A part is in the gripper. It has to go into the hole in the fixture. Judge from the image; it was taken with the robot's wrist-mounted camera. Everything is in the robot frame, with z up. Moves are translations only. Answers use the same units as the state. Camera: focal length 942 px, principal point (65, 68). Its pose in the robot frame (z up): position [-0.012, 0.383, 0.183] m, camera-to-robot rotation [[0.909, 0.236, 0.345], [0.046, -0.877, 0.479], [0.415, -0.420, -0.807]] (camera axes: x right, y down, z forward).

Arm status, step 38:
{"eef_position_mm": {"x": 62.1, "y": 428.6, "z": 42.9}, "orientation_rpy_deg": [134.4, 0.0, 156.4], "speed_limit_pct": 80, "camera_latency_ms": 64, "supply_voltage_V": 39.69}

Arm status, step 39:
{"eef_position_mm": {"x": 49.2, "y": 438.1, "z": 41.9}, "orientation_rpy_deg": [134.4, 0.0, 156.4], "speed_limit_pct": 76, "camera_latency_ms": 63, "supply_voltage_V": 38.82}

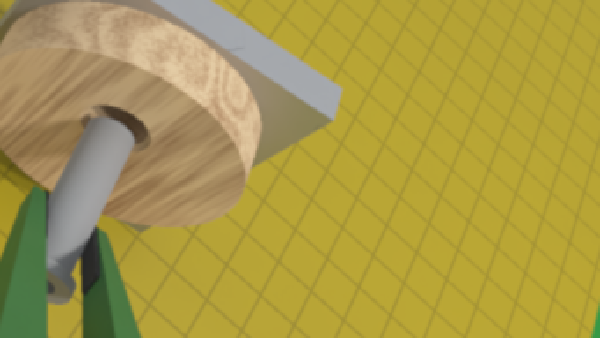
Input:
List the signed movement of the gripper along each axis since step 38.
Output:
{"x": -12.9, "y": 9.5, "z": -1.0}
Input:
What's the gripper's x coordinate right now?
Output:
49.2 mm
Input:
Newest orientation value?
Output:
[134.4, 0.0, 156.4]
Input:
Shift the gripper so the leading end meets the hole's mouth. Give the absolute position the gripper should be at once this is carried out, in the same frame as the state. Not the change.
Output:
{"x": 49.3, "y": 438.5, "z": 43.5}
